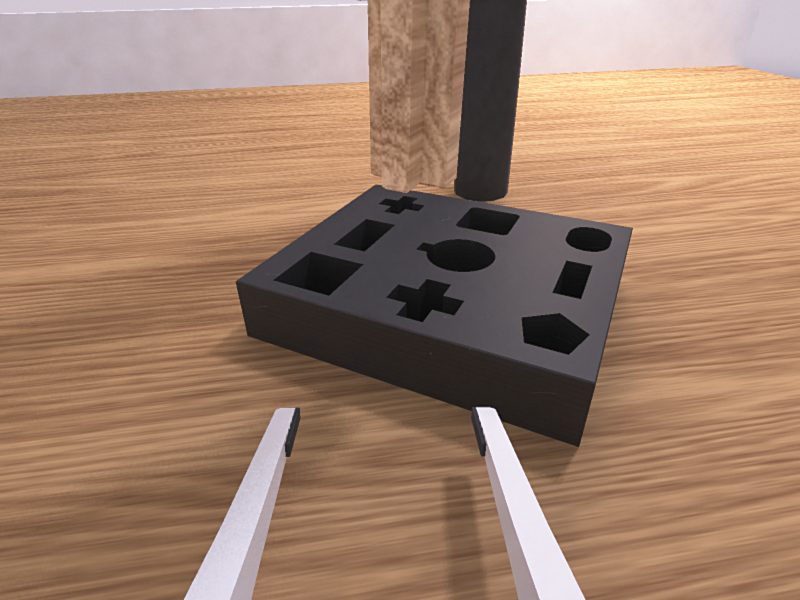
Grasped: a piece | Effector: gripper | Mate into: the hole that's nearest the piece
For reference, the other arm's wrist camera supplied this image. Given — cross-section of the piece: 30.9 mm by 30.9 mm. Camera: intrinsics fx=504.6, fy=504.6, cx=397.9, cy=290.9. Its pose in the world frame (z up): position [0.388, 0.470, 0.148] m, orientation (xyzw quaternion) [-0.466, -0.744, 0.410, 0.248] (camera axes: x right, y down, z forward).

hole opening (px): (424, 299)
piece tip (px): (413, 178)
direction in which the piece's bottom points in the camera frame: [-0.01, 0.84, 0.54]
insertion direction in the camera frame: [0.01, 0.84, 0.54]
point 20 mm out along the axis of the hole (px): (425, 259)
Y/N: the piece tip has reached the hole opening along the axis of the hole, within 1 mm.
no
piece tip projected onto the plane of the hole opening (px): (412, 301)
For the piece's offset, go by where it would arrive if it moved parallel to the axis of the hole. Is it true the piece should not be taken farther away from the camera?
No
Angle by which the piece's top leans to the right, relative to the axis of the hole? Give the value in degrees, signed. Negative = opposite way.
1.4
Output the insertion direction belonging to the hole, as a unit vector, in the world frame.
[0.00, 0.00, -1.00]
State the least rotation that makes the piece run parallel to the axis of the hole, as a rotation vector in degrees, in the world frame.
[1, 0, 0]
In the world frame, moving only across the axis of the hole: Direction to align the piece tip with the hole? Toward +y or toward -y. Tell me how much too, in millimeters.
4.1 mm +y
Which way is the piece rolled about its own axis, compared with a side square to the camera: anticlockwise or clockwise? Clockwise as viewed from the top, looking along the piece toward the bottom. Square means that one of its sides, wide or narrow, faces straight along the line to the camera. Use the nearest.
clockwise
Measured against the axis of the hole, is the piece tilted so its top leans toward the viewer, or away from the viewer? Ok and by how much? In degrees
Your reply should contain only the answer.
0.1° toward
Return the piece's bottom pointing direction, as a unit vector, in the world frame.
[0.01, -0.02, -1.00]
